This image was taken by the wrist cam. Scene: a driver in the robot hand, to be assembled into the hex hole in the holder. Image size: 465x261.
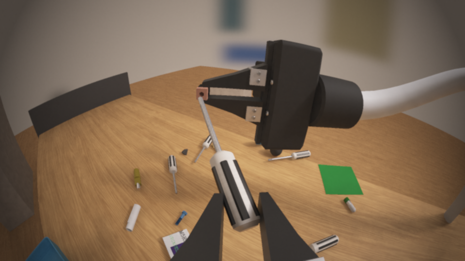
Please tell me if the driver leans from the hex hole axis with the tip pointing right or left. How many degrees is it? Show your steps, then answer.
Tip at (200, 98)
50 mm back along its center line: (214, 138)
If it were straight, that would be at (187, 116)
The difference has a component of 22.6 px right
At about 1.35 px/mm, that's 22.6 / 1.35 = 16.7 mm
Its tail end leans asin(16.7 / 50) = 20° that way, so its tip points left
So: 20° left
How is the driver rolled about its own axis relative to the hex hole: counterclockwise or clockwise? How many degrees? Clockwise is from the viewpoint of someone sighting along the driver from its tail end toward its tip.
Hard to tell from this view: somewhere between 36° clockwise and 16° counterclockwise. I'd look again from closer, or from another side.
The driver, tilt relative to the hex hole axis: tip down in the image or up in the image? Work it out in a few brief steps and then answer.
Tip at (200, 98)
50 mm back along its center line: (214, 138)
If it were straight, that would be at (187, 116)
The difference has a component of 26.3 px down in the image
At about 1.25 px/mm, that's 26.3 / 1.25 = 21.0 mm
Its tail end leans asin(21.0 / 50) = 25° that way, so its tip points up in the image
So: up
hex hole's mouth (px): (201, 94)
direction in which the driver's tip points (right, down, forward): [-0.34, -0.74, 0.59]
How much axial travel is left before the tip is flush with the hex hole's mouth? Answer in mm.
Unclear at this size: about 2 to 21 mm. A closer look would help.
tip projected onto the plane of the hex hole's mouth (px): (201, 96)
